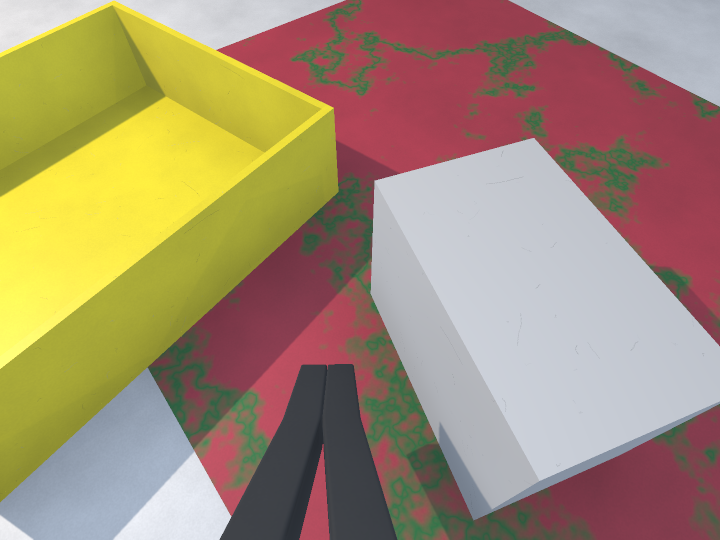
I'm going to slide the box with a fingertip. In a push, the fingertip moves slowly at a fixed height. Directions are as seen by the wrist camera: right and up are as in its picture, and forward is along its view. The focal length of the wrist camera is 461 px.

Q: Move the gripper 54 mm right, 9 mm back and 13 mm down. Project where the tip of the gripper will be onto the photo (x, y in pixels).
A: (503, 427)

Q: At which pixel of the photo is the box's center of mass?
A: (504, 325)

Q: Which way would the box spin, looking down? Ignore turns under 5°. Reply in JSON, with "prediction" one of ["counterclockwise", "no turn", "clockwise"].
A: {"prediction": "counterclockwise"}

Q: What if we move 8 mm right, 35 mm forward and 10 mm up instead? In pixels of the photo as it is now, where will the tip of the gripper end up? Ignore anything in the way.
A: (353, 333)
